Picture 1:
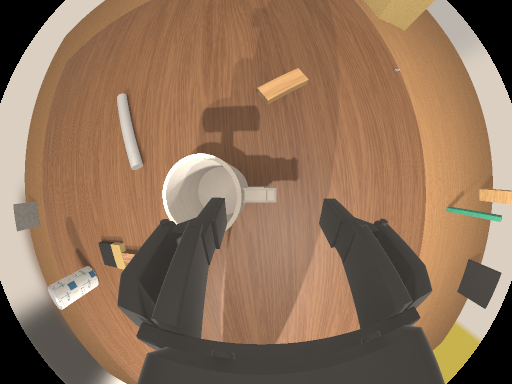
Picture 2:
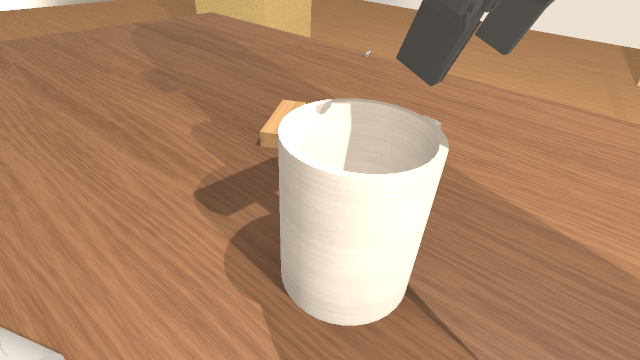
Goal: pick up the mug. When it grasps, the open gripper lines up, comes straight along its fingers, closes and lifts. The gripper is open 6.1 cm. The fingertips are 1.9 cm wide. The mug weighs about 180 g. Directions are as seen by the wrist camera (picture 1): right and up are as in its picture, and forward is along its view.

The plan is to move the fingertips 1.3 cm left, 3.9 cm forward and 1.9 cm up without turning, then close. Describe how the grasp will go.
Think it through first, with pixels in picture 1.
Open fingertips: (219, 184) and (290, 184)
Their height above the table: 6.7 cm
Way in: clear.
The fingers overlap it by 2.1 cm from their tips.
Width at the pads: 3.6 cm
Once gripped, the pads press on it about 10° from head-on.
Weight: about 180 g
Center of mass: (220, 193)
The pads can hold that.
Answer: It's held firmly, and lifts cleanly.

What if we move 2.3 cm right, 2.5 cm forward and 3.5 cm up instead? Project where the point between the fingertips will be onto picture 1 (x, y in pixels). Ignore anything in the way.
(299, 163)

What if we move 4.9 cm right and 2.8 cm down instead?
(341, 248)

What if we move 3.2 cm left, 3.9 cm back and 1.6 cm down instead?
(207, 259)

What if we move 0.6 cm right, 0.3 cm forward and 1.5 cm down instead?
(283, 234)
